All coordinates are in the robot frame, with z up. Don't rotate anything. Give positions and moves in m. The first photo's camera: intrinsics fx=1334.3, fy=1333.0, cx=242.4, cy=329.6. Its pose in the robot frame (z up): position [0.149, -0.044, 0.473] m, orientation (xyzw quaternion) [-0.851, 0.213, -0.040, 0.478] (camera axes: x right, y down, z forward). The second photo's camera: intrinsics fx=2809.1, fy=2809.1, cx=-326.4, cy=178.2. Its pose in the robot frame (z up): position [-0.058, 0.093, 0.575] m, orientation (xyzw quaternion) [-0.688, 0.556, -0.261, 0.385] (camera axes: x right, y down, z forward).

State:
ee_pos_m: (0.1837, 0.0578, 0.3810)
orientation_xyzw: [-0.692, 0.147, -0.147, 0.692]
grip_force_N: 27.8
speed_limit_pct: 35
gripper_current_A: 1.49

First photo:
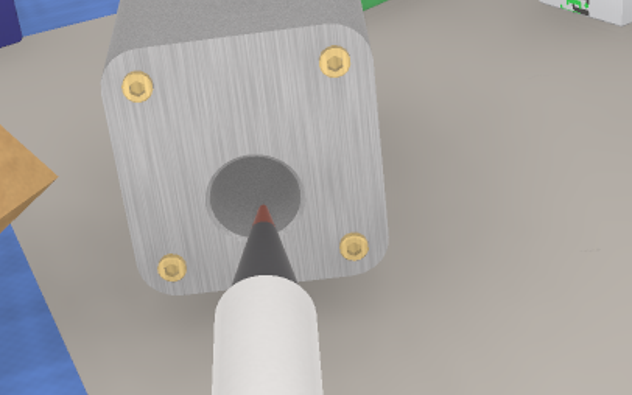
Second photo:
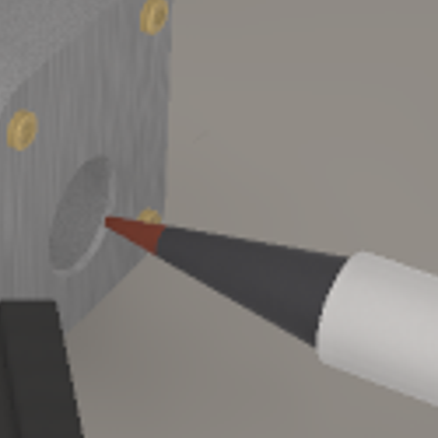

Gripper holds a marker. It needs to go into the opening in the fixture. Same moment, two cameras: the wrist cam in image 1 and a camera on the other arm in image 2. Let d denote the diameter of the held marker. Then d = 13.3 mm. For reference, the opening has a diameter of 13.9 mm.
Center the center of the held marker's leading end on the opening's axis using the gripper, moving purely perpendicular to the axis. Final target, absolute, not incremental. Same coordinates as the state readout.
(0.1827, 0.0583, 0.3813)
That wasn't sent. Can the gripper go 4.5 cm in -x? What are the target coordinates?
(0.1387, 0.0578, 0.3810)
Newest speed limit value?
35%
